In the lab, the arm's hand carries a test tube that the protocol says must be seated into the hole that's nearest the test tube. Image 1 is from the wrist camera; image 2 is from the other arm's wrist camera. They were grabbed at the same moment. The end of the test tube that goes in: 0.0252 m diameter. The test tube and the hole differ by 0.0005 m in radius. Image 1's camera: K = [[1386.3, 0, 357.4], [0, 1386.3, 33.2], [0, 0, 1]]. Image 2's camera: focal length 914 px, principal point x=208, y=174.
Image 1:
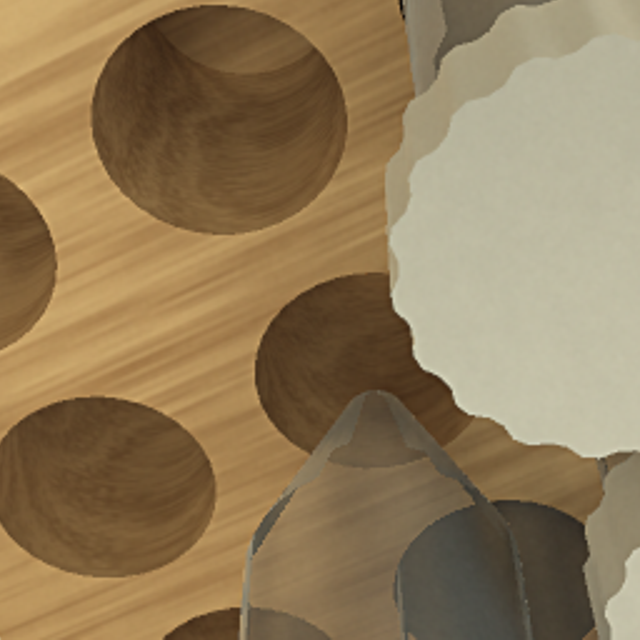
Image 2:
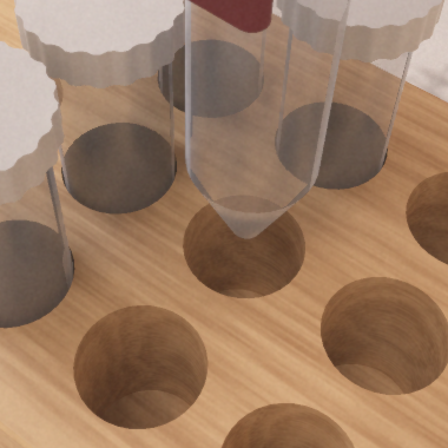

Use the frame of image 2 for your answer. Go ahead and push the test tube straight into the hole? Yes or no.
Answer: Yes. It's lined up and straight, so guide it straight in.
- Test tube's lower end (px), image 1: x=375, y=414
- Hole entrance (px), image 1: x=372, y=373
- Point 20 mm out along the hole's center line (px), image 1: x=377, y=499
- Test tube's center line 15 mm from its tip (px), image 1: x=379, y=514
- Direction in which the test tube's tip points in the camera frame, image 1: [-0.02, -0.39, 0.92]
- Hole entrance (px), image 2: x=244, y=244
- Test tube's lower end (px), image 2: x=246, y=226
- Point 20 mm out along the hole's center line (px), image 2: x=248, y=189
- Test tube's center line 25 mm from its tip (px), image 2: x=253, y=150
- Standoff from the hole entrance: 6.8 mm
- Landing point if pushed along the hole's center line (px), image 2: x=245, y=243
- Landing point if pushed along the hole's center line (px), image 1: x=373, y=375
